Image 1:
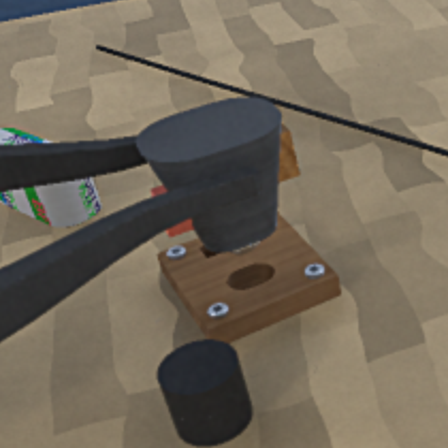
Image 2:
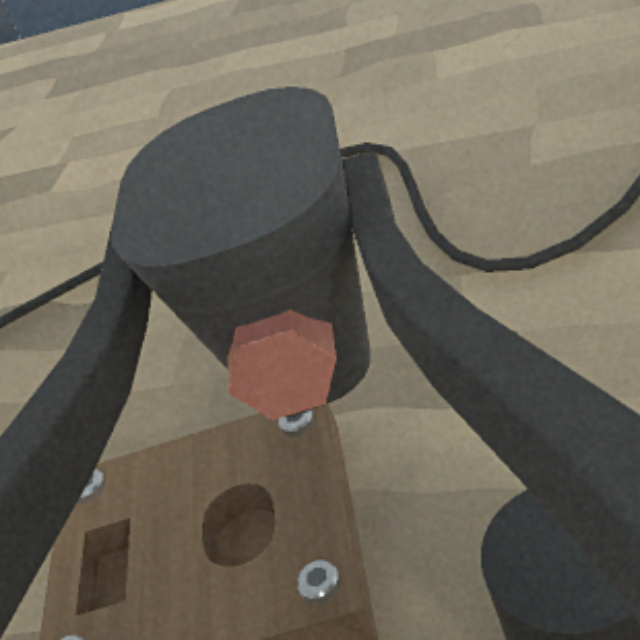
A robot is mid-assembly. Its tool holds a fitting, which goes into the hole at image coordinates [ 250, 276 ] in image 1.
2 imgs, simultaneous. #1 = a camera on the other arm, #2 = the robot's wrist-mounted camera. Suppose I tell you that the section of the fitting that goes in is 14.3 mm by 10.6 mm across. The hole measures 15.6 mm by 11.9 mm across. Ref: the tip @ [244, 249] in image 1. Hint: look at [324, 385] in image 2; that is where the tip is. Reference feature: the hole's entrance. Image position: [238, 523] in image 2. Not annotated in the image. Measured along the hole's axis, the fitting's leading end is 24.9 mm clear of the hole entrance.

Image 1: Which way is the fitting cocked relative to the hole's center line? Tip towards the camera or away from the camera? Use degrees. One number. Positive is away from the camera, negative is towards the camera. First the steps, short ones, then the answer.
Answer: Tip at [244, 249]
30 mm back along its center line: [217, 155]
If it were straight, that would be at [220, 157]
The difference has a component of 1.9 px away from the camera
At about 1.78 px/mm, that's 1.9 / 1.78 = 1.1 mm
Its upper end leans asin(1.1 / 30) = 2° that way, so its tip points towards the camera
So: -2
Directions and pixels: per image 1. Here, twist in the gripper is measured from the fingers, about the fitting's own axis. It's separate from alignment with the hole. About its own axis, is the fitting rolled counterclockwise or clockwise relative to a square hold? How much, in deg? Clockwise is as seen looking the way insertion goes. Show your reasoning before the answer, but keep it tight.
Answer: Across its tip, its midline runs from [234, 253] to [253, 246]
Square in the fingers, that would run from [234, 253] to [253, 246]
So it's rolled about 0°
So: 0°
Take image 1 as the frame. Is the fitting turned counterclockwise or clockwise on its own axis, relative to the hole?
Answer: Clockwise
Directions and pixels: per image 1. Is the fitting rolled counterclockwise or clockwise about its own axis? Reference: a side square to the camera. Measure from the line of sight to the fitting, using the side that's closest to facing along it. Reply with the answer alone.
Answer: Counterclockwise
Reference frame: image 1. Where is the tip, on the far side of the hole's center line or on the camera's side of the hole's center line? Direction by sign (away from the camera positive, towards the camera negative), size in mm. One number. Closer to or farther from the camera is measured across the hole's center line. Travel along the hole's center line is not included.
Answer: -22.1
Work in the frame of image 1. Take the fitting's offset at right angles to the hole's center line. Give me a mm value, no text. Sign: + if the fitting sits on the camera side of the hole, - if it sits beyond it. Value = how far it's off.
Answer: 22.1
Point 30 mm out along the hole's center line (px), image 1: [230, 196]
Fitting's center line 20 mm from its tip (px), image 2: [274, 276]
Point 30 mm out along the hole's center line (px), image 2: [170, 378]
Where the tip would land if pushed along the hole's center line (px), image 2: [374, 510]
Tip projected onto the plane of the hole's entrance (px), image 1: [261, 317]
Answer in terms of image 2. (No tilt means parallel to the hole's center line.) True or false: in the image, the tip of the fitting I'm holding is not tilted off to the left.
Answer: True
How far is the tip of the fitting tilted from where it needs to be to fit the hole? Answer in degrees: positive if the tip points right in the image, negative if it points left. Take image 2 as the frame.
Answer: +2°
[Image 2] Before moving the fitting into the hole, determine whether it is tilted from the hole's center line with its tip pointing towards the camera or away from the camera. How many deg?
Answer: 0°
